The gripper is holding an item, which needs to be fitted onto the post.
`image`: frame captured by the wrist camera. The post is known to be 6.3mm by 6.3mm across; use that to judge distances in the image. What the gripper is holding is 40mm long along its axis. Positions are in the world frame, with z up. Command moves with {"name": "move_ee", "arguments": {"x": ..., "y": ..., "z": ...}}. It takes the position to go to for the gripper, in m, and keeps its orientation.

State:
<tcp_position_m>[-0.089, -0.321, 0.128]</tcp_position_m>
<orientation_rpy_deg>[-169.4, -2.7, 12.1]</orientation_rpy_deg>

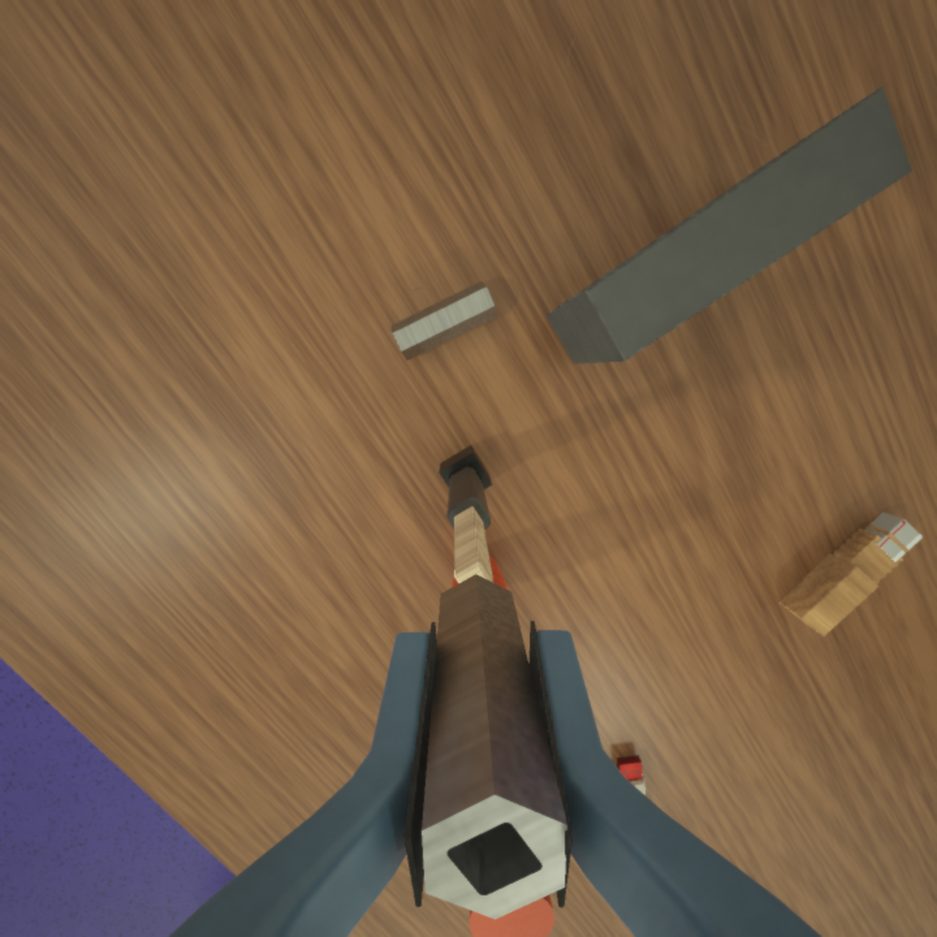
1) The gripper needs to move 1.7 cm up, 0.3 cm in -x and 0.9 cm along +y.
{"name": "move_ee", "arguments": {"x": -0.092, "y": -0.312, "z": 0.145}}
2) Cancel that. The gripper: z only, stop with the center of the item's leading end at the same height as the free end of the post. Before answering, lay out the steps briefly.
Now at [-0.089, -0.321, 0.128]
Move by [0.000, 0.000, -0.011]
x: -0.089 + 0.000 = -0.089
y: -0.321 + 0.000 = -0.321
z: 0.128 - 0.011 = 0.117
Answer: {"name": "move_ee", "arguments": {"x": -0.089, "y": -0.321, "z": 0.117}}
